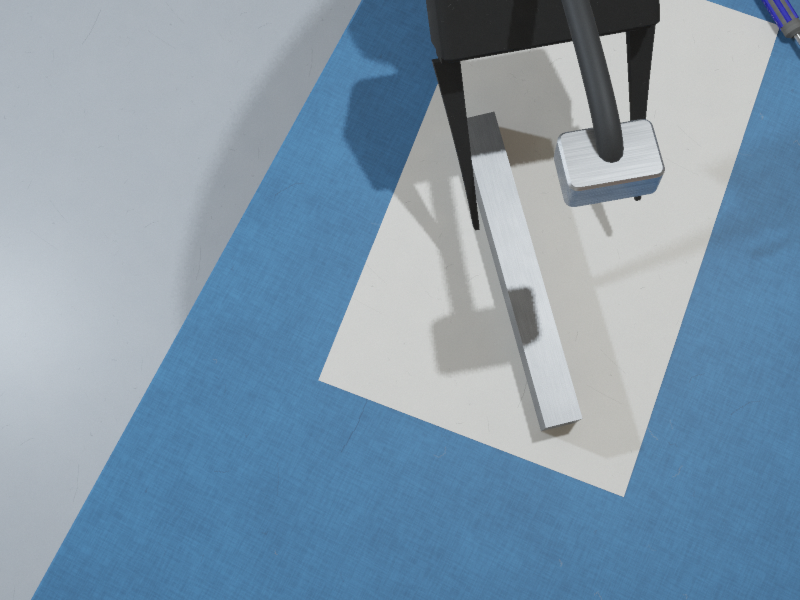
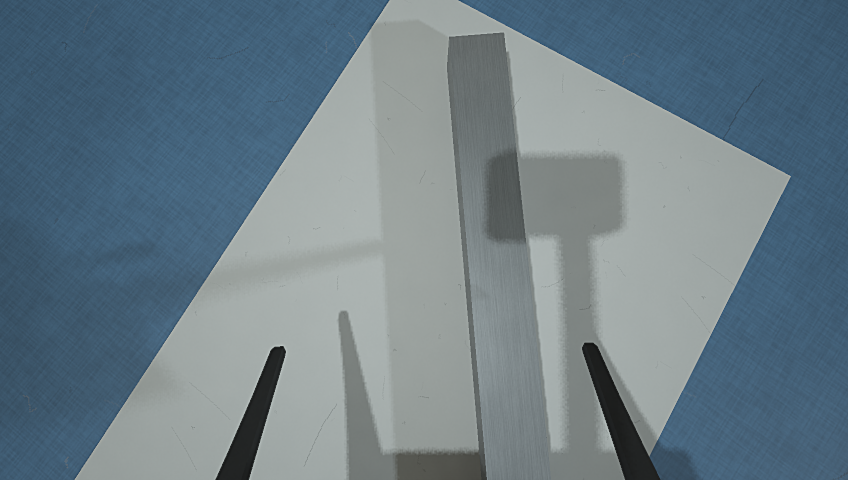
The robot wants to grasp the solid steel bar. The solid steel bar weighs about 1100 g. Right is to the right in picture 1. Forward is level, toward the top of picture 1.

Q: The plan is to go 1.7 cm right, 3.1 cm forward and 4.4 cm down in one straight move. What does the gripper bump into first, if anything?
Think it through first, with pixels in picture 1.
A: Path of the gripper's tip: (557, 214) to (571, 191)
Height above the table: 4.7 cm to 0.3 cm
After 2.7 cm, a finger hits the solid steel bar at (488, 216).
Answer: The solid steel bar
